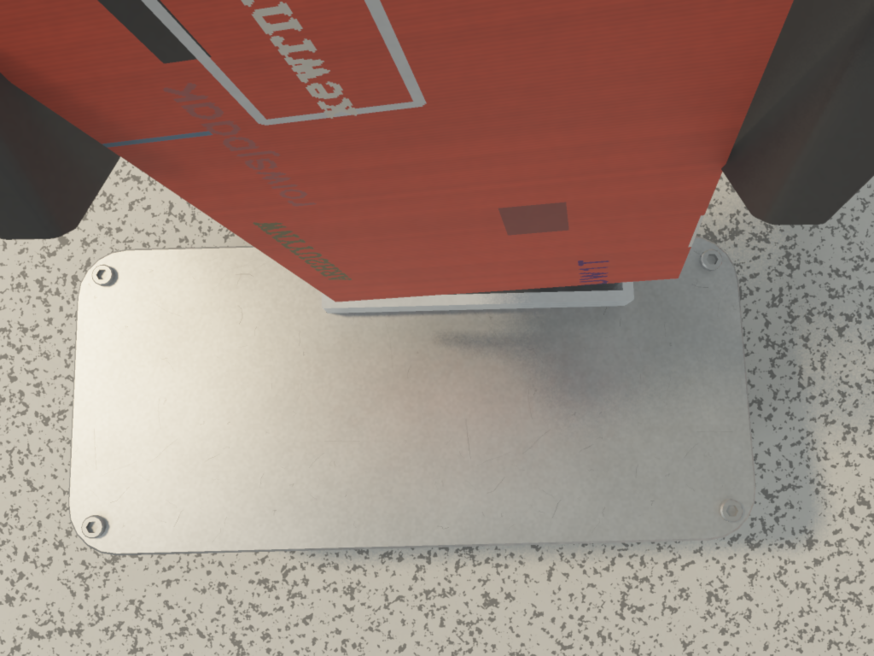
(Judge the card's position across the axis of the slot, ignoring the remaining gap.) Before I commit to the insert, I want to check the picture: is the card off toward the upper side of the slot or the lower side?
It's off toward the lower side in the picture.

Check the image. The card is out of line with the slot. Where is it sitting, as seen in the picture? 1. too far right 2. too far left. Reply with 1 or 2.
1

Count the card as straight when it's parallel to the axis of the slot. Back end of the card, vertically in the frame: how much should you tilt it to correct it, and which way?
3°, down

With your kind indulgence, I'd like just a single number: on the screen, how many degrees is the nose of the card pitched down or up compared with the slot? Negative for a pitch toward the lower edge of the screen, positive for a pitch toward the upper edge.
-3°

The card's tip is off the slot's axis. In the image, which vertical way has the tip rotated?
Down

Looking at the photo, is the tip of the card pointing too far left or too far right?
It's pointing too far right.

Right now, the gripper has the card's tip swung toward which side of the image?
Right

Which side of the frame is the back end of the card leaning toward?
Left
